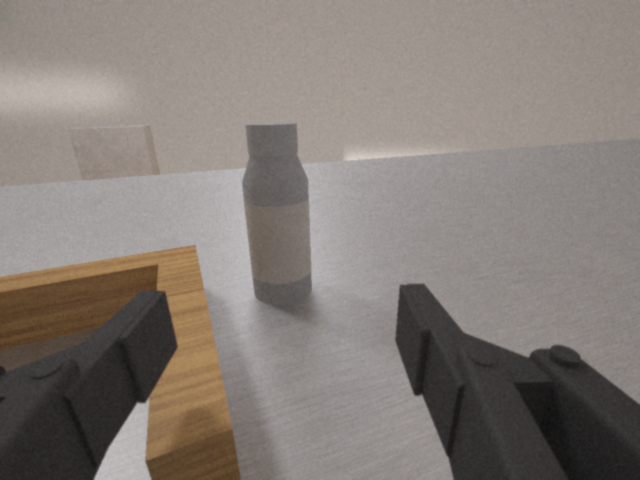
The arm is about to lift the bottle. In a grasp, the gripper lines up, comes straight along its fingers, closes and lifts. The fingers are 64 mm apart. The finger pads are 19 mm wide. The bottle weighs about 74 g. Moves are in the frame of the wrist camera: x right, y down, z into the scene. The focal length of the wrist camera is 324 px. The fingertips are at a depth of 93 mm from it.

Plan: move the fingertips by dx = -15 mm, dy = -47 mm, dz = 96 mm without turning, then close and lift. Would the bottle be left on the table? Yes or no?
No

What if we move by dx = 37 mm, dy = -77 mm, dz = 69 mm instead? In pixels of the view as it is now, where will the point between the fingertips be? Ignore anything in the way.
(374, 130)

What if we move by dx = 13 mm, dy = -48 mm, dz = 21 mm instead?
(327, 164)

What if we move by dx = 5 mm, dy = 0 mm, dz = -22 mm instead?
(298, 339)

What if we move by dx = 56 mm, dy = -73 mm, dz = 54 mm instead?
(422, 127)

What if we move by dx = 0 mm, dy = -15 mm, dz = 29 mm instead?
(293, 257)

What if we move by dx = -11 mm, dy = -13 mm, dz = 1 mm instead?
(247, 269)

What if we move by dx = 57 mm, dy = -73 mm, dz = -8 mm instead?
(499, 44)

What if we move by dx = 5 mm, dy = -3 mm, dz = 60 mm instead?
(309, 279)
